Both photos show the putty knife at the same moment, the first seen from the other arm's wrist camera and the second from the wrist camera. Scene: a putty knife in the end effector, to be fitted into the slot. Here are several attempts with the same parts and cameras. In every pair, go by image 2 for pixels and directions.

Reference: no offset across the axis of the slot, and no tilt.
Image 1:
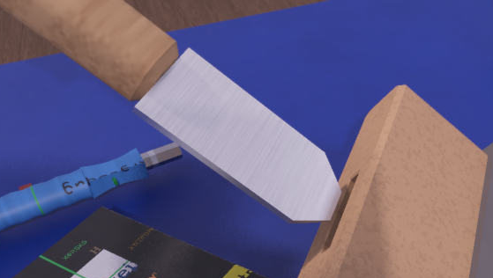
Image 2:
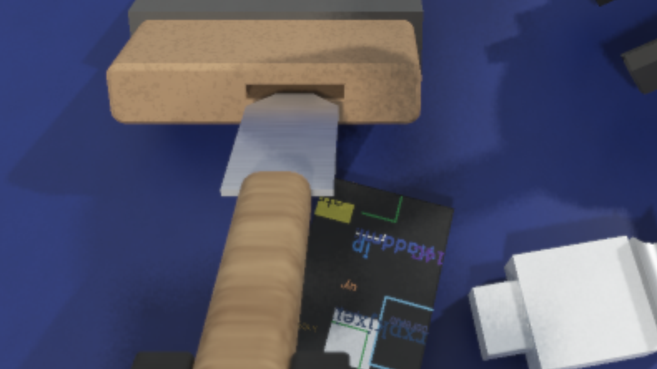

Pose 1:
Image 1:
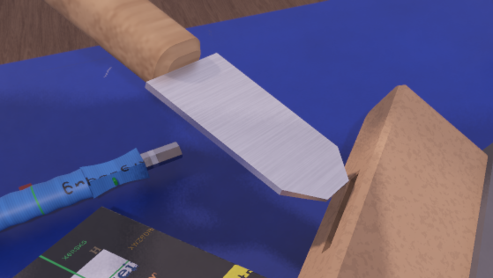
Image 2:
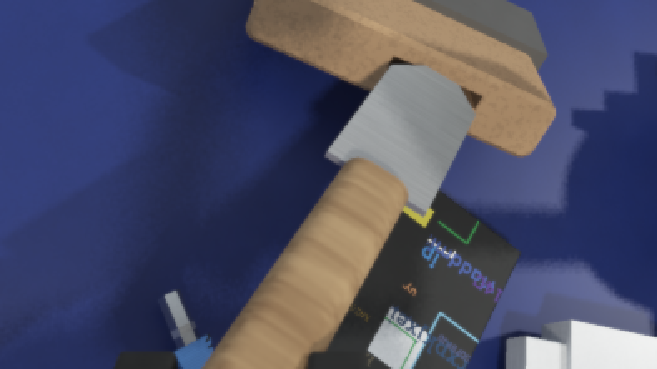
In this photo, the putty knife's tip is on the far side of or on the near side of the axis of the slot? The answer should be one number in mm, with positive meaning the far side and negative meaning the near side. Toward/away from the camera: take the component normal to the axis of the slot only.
-3.4
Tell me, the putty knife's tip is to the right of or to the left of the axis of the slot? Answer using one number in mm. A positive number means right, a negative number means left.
+2.1
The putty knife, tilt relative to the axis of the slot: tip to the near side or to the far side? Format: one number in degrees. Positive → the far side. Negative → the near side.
-0.6
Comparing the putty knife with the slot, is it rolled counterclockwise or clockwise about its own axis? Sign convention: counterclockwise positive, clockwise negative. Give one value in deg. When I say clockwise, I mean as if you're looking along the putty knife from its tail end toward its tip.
+2.2

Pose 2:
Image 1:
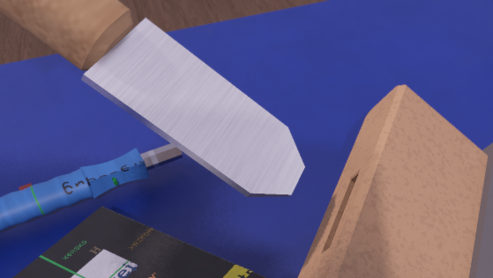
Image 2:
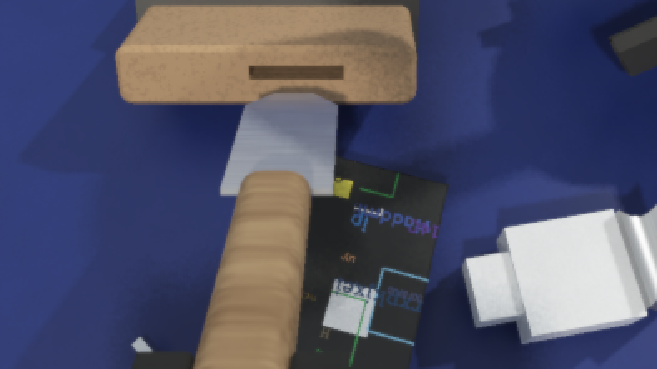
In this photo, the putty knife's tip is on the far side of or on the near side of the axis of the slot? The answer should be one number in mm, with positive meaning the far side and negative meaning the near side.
+0.4
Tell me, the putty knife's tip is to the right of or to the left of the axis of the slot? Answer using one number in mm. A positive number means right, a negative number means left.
+0.4
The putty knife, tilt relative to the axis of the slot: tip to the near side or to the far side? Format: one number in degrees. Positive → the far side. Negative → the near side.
-0.1
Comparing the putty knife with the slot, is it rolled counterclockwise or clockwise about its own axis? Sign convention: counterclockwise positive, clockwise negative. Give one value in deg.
0.0

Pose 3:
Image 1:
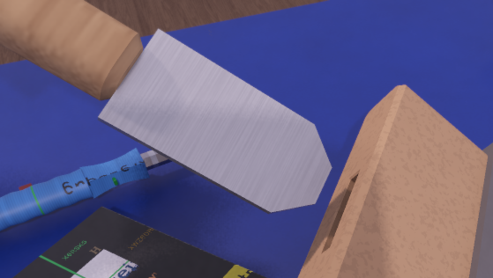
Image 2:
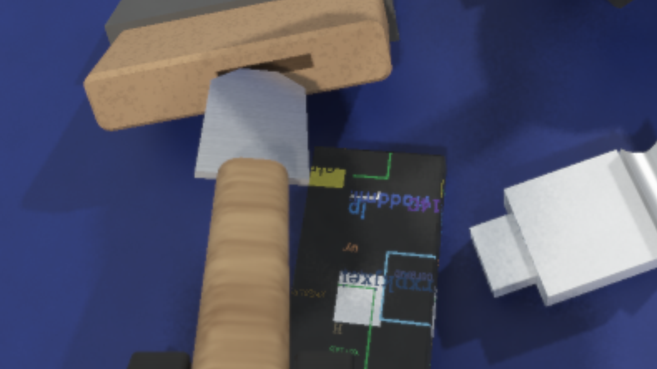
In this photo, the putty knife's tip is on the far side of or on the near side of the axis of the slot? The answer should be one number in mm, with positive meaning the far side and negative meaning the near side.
-2.5
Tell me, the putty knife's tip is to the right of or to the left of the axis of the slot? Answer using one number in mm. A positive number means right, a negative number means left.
-1.4
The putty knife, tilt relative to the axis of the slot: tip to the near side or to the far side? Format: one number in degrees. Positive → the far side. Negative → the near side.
-2.6
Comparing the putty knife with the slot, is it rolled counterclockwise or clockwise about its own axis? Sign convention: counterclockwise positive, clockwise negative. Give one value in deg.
-20.4
